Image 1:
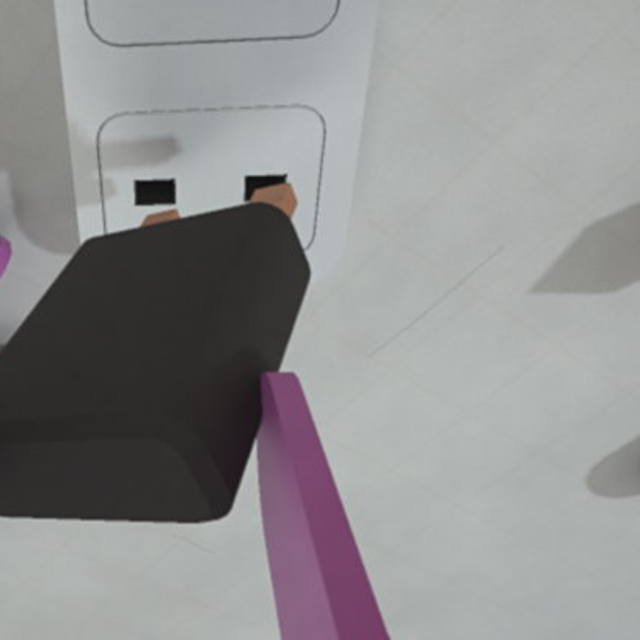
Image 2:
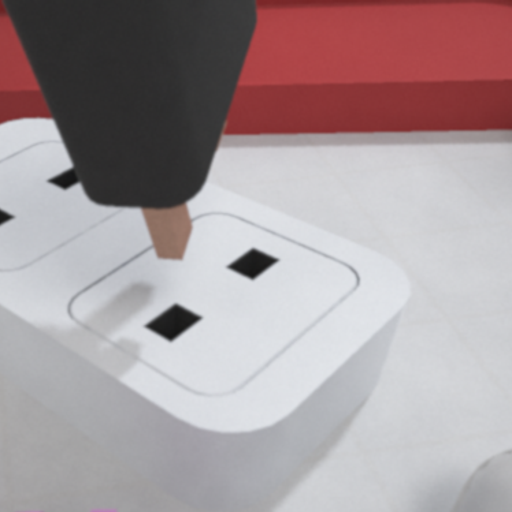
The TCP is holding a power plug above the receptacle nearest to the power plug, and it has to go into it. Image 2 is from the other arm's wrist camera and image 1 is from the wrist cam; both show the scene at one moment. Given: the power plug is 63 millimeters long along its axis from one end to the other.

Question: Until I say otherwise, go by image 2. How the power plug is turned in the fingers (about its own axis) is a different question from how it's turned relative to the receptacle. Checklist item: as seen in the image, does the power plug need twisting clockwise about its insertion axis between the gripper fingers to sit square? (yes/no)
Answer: Yes

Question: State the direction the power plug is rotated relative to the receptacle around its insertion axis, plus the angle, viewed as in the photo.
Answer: counterclockwise, 23°

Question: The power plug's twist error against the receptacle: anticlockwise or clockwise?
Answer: The twist error is anticlockwise.

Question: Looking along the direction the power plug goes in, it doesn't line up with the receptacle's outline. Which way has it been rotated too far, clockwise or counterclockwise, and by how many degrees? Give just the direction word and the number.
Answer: counterclockwise 23

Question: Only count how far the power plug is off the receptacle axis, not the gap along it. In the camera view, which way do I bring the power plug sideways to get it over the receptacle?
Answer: To the right

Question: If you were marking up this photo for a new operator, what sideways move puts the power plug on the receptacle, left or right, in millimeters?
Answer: Right, 4.8 mm

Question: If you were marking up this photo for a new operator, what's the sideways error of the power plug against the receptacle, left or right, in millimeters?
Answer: Left, 4.8 mm

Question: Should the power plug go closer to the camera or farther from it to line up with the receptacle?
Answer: Closer

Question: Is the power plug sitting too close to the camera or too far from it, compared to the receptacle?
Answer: Too far

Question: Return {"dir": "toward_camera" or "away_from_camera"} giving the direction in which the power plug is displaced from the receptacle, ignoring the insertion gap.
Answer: {"dir": "away_from_camera"}

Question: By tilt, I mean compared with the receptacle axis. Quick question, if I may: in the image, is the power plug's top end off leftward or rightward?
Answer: It is off 12° leftward.

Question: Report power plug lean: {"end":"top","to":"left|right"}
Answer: {"end":"top","to":"left"}

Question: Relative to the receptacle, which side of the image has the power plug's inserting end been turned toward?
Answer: Right

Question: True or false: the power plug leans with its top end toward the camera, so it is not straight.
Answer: True
